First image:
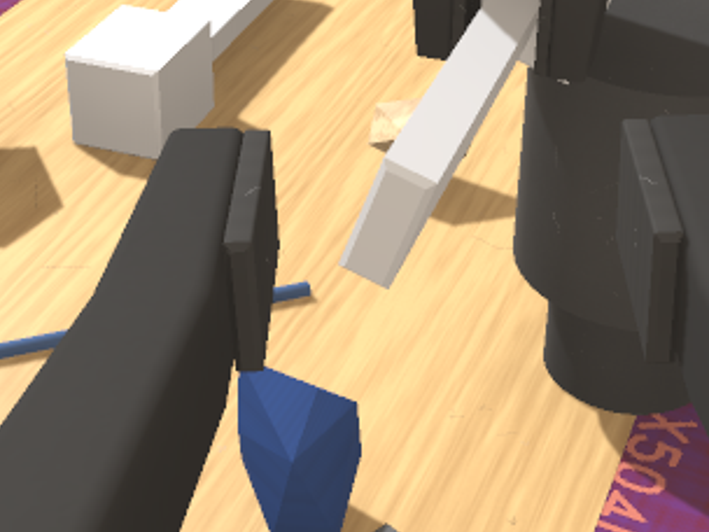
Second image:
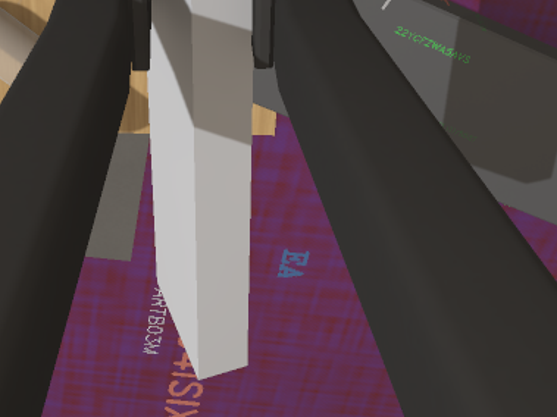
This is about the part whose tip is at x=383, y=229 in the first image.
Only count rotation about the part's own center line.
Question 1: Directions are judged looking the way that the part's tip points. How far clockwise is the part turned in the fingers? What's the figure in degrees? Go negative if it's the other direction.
-19
